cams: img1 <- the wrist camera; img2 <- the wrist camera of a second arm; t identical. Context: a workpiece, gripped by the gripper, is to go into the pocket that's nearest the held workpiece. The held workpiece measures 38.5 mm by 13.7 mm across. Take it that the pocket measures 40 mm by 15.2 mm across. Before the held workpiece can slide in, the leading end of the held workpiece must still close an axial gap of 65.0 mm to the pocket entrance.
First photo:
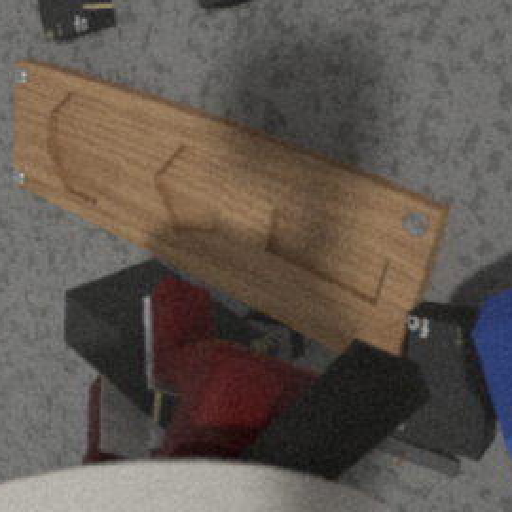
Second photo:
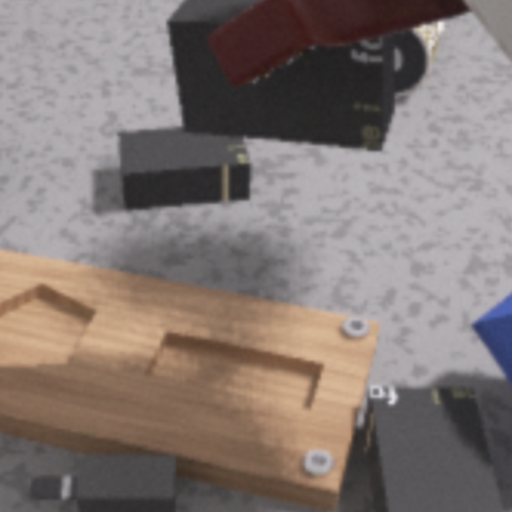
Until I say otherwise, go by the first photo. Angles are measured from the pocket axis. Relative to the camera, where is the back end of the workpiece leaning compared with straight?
Away from the camera
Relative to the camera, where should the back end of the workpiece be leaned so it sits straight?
Toward the camera
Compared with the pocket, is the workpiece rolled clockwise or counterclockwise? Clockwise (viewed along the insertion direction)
Clockwise
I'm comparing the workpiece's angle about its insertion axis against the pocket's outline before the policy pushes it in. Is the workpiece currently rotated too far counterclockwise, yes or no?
No.
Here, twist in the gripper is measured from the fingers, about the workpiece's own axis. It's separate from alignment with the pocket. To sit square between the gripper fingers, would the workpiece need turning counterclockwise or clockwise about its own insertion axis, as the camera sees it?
Clockwise
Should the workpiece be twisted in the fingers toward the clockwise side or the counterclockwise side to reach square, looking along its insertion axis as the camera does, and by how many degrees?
the clockwise side, 20 degrees
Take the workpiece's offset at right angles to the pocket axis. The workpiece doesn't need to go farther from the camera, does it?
Yes, it does.
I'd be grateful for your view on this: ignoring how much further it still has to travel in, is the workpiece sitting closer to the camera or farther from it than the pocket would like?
closer
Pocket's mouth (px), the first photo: (324, 255)
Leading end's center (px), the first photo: (208, 323)
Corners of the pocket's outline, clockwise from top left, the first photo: (273, 206), (389, 259), (375, 306), (265, 251)
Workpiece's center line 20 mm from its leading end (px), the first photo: (137, 356)
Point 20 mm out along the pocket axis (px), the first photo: (286, 274)
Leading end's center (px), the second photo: (289, 122)
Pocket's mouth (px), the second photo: (235, 368)
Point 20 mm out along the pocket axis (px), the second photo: (236, 305)
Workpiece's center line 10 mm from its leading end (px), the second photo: (286, 77)
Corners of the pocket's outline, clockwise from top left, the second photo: (165, 330), (324, 363), (310, 409), (145, 373)
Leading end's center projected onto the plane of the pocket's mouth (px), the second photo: (275, 357)
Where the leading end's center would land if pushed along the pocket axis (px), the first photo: (352, 247)
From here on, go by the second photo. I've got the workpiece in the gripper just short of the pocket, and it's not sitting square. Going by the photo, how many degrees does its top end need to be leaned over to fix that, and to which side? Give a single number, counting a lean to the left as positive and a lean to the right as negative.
-6°
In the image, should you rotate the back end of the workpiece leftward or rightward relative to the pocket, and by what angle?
Rightward, 6°
